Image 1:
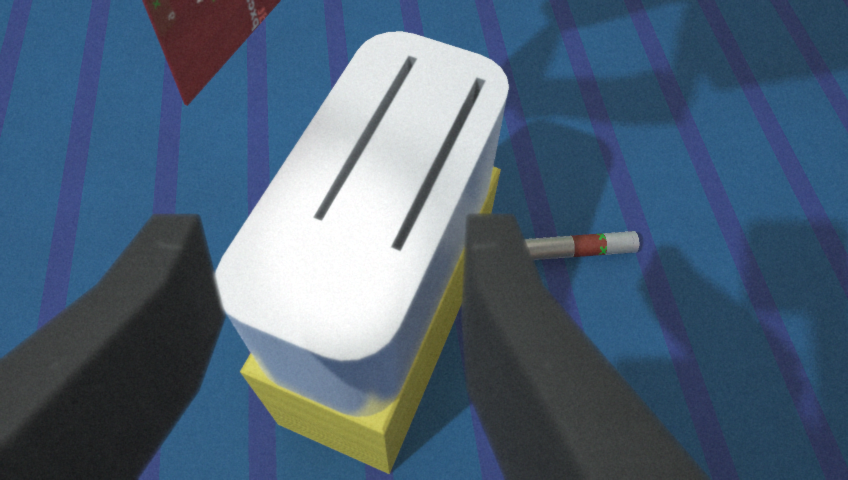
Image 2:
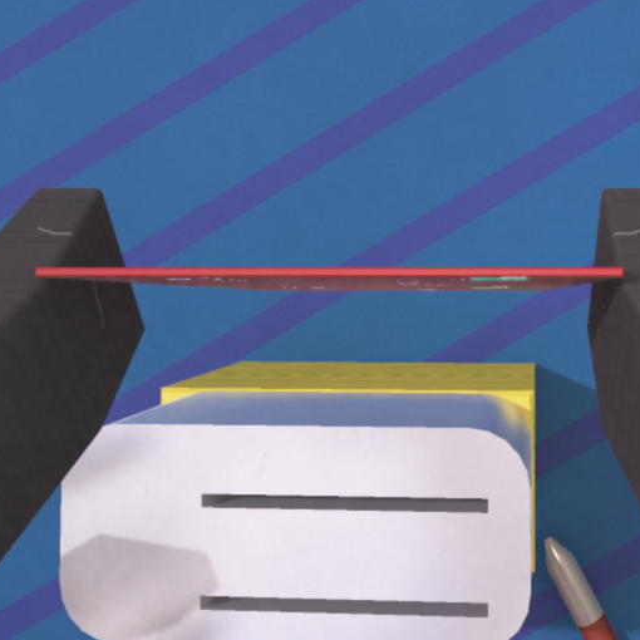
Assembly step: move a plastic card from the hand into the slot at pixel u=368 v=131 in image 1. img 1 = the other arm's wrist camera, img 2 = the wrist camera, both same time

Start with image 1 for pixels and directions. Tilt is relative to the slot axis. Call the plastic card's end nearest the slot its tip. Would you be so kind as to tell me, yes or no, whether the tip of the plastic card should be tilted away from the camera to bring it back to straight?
Yes
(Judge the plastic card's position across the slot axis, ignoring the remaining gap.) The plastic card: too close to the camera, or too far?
Too far
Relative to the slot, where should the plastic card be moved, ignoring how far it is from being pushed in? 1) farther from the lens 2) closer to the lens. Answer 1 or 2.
2
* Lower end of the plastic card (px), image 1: (245, 39)
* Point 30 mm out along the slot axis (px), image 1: (361, 39)
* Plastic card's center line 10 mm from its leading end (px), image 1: (236, 6)
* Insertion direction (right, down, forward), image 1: [-0.02, 0.49, 0.87]
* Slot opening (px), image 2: (342, 503)
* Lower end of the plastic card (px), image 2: (404, 288)
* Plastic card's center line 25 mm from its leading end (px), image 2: (392, 285)
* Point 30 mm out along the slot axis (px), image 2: (300, 554)
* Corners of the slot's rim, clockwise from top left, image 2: (201, 493), (487, 498), (487, 513), (201, 507)
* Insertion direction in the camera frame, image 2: [0.07, 0.05, 1.00]
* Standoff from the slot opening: 4 mm
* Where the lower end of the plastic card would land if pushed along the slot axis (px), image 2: (407, 287)
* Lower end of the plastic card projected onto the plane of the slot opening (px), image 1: (248, 49)
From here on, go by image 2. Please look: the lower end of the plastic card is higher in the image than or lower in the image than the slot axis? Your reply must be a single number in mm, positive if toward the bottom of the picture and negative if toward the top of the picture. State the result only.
-41
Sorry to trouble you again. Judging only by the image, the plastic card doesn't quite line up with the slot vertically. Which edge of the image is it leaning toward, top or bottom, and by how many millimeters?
Top, 41 mm
